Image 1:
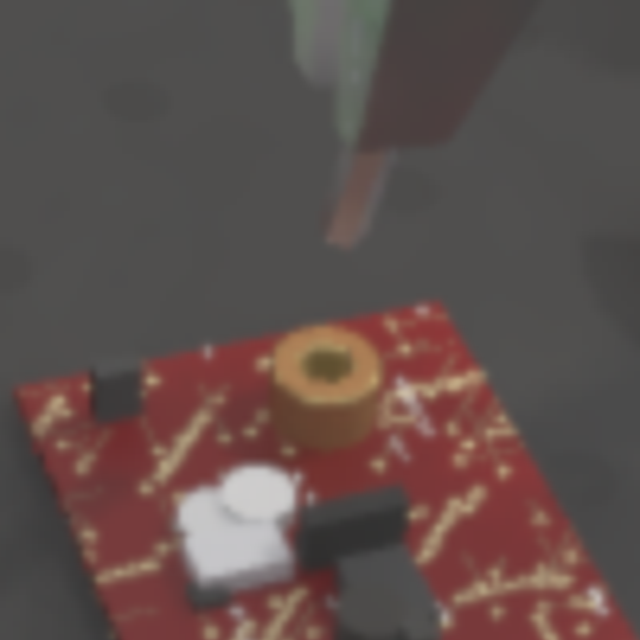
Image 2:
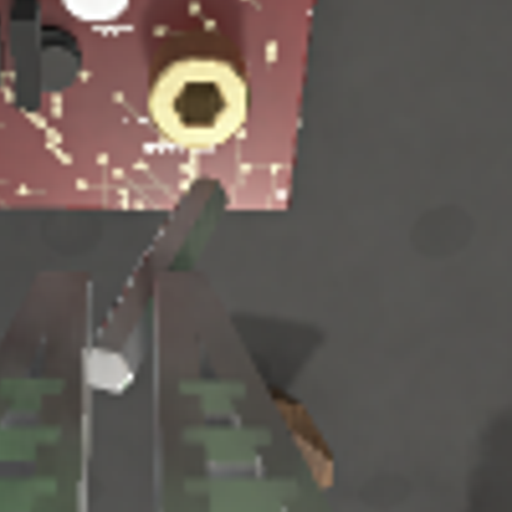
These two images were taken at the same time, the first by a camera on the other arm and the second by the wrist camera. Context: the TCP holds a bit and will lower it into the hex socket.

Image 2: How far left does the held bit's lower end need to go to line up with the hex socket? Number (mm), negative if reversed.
0.0

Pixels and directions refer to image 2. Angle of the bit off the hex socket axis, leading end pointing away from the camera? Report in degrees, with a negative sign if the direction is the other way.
3

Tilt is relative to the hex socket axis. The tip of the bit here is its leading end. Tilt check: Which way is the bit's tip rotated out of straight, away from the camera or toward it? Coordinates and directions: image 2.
The tip is rotated 3° away from the camera.

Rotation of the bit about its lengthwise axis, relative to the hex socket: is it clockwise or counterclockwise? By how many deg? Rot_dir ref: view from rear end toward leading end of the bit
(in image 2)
Hard to tell from this view: probably between 19 degrees clockwise and 11 degrees counterclockwise. A closer look or another angle would help.
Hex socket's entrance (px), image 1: (326, 362)
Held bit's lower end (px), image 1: (342, 228)
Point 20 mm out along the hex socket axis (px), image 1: (341, 213)
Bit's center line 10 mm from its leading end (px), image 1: (360, 174)
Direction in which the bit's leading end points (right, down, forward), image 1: [-0.16, 0.43, 0.89]
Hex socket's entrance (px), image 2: (199, 105)
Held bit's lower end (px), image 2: (207, 194)
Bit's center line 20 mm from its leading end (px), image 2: (143, 304)
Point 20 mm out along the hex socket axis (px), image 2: (208, 203)
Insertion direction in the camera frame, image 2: [0.01, -0.70, 0.72]
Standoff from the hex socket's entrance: 18.0 mm
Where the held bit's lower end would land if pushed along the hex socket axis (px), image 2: (200, 107)
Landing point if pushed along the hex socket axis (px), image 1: (328, 361)

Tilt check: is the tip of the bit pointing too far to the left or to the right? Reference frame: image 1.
left

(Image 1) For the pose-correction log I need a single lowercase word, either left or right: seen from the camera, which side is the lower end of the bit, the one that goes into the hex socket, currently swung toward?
left

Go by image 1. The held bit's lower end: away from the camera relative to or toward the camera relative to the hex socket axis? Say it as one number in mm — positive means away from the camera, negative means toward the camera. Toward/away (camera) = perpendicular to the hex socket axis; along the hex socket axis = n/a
0.2
